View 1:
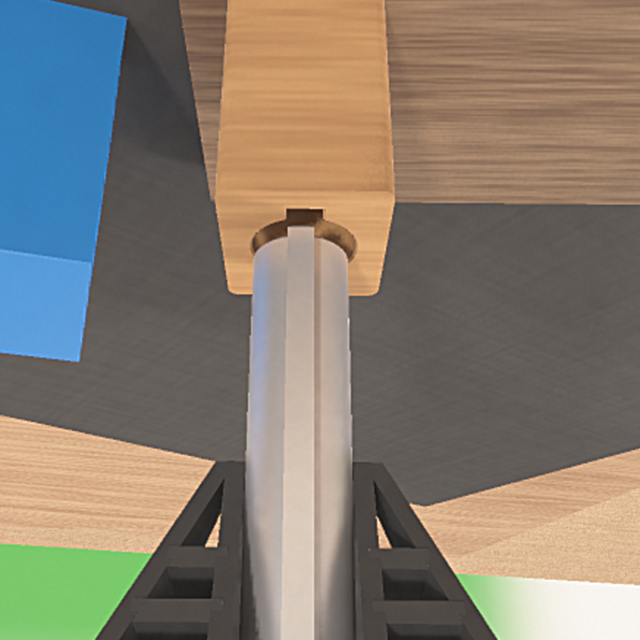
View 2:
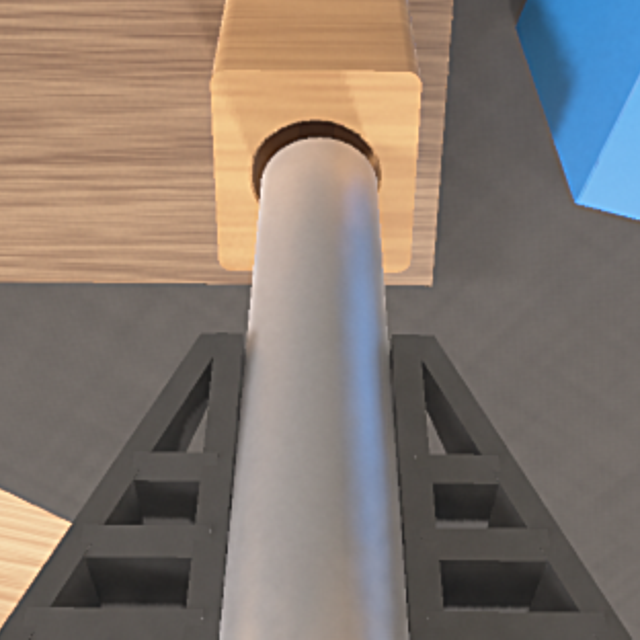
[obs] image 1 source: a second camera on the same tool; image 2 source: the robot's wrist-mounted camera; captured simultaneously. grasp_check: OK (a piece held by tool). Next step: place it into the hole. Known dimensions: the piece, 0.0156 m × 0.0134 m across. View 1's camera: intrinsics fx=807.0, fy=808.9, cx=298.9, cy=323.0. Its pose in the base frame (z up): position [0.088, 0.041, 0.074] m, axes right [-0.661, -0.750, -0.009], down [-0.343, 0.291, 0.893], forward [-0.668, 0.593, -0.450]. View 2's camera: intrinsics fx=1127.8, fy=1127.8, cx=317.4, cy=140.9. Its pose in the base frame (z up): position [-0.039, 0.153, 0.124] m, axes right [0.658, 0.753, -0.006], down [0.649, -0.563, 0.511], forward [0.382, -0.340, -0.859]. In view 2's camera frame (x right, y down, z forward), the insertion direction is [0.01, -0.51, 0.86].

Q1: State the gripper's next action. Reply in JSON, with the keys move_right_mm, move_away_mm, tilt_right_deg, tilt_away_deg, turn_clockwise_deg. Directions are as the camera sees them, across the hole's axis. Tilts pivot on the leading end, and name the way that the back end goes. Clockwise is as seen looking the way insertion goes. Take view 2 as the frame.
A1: {"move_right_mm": -0.5, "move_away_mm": -0.1, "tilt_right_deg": 0, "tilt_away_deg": 0, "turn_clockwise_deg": 0}
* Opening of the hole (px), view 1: (304, 248)
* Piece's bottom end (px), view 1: (300, 257)
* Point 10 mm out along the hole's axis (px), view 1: (303, 310)
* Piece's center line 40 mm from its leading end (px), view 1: (298, 542)
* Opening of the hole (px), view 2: (315, 176)
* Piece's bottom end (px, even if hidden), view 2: (319, 184)
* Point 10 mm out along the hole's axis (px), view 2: (314, 225)
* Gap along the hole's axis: 1.6 mm
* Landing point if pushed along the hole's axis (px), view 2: (319, 177)
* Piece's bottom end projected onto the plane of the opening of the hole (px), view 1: (300, 248)
